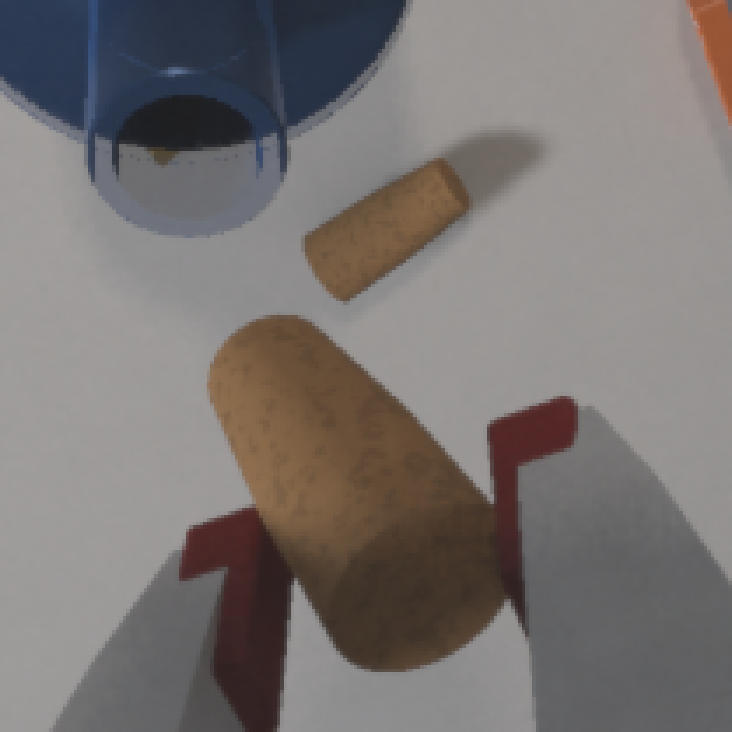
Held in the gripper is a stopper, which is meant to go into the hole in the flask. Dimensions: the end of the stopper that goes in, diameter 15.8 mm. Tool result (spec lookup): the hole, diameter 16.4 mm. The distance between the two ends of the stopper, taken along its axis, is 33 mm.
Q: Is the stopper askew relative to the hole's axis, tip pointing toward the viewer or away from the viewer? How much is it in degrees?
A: Away, 10°
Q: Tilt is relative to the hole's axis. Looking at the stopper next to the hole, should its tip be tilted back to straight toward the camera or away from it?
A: Its tip should be tilted back toward the camera.
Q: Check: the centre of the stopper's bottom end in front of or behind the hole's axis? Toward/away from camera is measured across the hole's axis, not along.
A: In front
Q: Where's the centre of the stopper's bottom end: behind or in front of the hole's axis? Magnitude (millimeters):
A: In front, 1.8 mm
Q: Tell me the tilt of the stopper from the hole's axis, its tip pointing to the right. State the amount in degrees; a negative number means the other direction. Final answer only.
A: -18
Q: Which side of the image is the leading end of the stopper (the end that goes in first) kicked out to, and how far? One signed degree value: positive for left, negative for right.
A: 18°
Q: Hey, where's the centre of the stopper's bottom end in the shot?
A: (269, 372)
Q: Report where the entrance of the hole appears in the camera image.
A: (187, 159)
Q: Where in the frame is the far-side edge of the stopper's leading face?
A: (275, 425)
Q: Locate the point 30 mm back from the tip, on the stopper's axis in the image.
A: (408, 566)
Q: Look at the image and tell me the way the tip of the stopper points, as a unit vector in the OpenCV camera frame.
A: [-0.41, -0.58, 0.70]
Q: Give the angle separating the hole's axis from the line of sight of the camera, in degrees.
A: 36°
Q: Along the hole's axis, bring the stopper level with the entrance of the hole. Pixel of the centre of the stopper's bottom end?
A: (249, 142)
